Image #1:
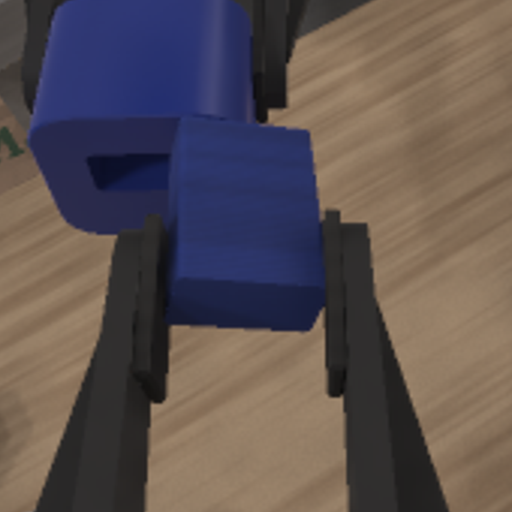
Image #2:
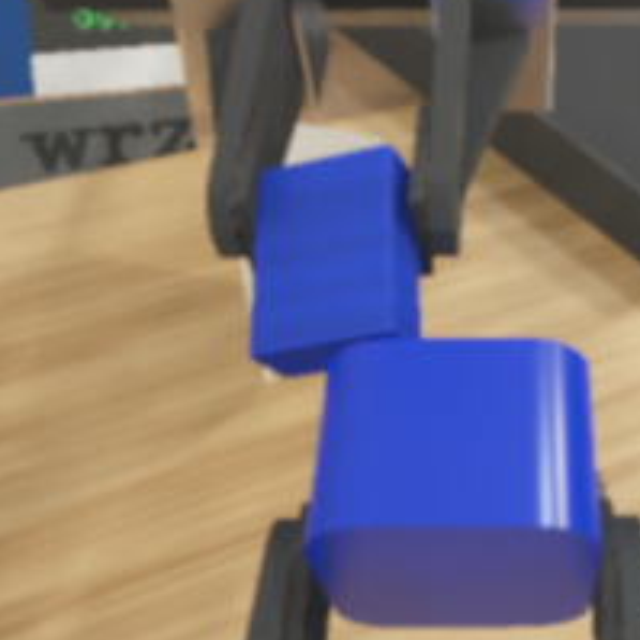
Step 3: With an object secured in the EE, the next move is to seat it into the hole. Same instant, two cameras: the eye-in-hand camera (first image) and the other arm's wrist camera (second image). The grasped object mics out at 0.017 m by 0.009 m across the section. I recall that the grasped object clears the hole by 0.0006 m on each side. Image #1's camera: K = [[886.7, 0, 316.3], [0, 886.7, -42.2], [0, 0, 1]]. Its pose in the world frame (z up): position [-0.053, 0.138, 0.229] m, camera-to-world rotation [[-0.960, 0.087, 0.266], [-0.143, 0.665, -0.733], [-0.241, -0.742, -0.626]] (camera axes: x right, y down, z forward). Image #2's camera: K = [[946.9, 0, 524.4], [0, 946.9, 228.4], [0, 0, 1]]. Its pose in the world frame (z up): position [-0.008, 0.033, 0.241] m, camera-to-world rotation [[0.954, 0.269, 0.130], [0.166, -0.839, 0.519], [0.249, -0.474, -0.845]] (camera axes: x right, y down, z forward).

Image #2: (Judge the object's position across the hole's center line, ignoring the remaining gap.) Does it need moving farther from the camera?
Yes.
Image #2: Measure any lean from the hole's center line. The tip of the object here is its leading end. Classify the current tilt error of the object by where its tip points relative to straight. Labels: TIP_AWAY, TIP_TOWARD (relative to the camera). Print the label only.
TIP_AWAY
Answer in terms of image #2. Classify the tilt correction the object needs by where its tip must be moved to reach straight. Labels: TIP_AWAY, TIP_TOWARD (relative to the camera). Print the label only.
TIP_TOWARD
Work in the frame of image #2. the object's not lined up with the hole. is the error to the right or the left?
to the left
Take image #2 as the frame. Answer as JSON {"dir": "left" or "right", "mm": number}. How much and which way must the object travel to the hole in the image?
{"dir": "right", "mm": 12.9}
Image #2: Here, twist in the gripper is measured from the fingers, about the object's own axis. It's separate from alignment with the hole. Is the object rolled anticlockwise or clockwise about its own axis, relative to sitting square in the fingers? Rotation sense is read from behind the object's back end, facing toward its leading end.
Clockwise
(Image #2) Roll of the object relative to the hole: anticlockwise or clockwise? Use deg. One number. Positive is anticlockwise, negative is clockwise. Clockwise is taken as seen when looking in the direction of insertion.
-16.0
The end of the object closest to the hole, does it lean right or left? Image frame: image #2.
It leans right.
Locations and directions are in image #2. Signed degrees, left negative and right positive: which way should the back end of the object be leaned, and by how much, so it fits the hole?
+5.5°
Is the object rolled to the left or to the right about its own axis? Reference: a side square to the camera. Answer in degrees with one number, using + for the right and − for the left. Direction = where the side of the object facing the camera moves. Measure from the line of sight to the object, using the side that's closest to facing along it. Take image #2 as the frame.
-25.5
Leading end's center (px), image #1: (240, 146)
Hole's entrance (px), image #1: (158, 172)
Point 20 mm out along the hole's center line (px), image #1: (144, 319)
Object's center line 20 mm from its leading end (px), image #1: (246, 282)
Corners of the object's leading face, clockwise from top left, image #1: (181, 115), (311, 129), (294, 174), (168, 162)
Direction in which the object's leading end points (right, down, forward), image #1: [-0.10, -0.60, 0.79]
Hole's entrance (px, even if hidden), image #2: (448, 400)
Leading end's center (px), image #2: (336, 356)
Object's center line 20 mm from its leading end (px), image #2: (338, 196)
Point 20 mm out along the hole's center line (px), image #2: (454, 260)
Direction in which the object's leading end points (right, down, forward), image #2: [0.08, 0.89, -0.44]
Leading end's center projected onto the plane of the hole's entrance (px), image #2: (335, 365)
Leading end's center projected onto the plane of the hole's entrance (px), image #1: (240, 138)
